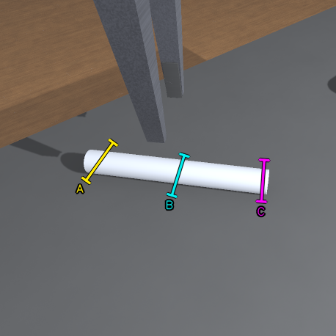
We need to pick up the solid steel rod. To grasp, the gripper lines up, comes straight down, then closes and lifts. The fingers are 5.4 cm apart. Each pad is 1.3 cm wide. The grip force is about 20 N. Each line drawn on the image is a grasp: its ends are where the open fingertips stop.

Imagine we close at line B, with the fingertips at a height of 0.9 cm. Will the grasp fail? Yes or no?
No
